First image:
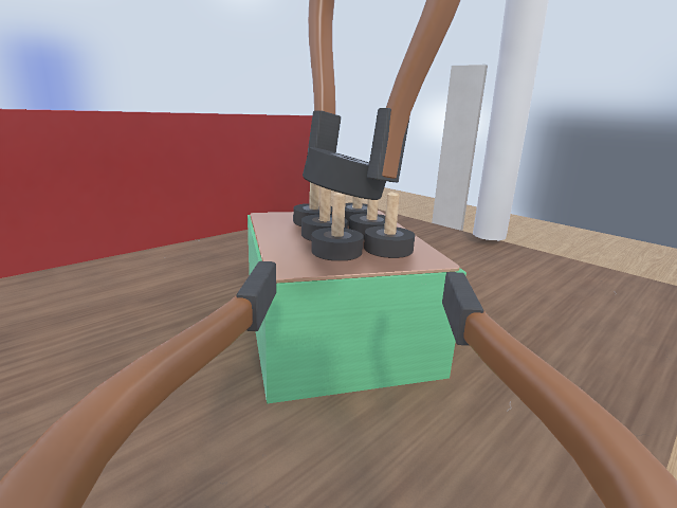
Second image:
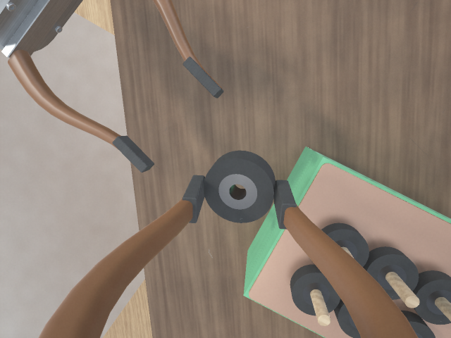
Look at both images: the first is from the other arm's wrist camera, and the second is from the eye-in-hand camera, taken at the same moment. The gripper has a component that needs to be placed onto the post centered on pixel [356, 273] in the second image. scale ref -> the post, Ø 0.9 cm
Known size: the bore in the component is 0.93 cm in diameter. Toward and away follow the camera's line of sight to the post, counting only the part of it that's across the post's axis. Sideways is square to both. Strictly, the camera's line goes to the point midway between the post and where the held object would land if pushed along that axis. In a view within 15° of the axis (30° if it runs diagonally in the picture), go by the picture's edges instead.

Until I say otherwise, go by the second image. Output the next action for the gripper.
Tilt the component's back end 10.3 degrees to the right and 8.7 degrees toward the viewer, pivoting on its leading end. Move the component 44.5 mm to the right and 89.7 mm away from the viewer. Then push it straight on.
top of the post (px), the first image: [339, 193]
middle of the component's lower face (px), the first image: [341, 187]
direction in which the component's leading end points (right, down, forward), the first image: [-0.27, 0.92, 0.27]
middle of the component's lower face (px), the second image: [242, 181]
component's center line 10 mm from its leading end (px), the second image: [239, 189]
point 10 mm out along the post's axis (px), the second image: [361, 282]
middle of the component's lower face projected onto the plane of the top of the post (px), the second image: [244, 173]
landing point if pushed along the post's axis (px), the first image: [339, 235]

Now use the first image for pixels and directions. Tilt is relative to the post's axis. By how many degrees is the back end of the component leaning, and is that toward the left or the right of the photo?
13.0°, toward the right.

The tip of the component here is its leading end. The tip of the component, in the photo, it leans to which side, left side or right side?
left
